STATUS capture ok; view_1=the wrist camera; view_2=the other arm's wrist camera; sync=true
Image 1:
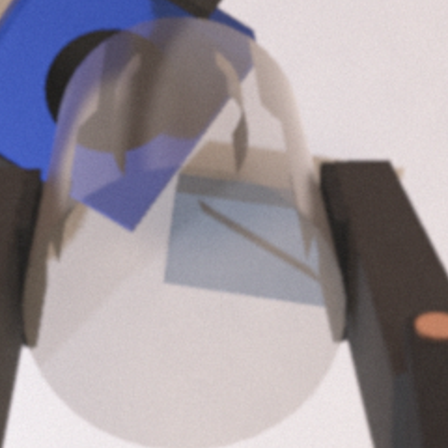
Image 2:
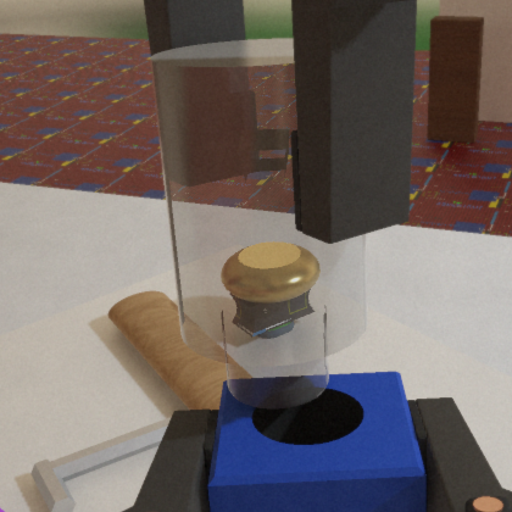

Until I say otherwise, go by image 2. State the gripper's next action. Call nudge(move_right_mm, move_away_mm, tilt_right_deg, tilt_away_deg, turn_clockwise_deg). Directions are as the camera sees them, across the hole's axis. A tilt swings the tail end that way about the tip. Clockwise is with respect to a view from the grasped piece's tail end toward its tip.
nudge(5.7, -9.9, 0, 0, 0)
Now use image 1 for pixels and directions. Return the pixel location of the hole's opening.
(111, 91)
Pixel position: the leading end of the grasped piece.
(178, 98)
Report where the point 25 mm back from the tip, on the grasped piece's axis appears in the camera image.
(180, 161)
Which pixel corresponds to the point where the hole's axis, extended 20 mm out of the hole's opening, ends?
(105, 139)
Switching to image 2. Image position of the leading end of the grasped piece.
(278, 384)
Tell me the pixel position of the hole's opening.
(307, 414)
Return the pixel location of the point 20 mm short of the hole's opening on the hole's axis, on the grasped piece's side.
(303, 324)
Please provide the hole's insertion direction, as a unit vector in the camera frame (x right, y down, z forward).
[0.05, 0.92, 0.38]
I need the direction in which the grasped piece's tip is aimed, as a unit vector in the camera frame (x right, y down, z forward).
[0.05, 0.92, 0.38]
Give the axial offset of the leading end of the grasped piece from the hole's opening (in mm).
1.9 mm
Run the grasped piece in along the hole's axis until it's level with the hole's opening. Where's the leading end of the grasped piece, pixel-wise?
(279, 392)
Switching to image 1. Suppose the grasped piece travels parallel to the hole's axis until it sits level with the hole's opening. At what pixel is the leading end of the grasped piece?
(178, 94)
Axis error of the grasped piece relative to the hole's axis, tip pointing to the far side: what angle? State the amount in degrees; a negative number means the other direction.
0
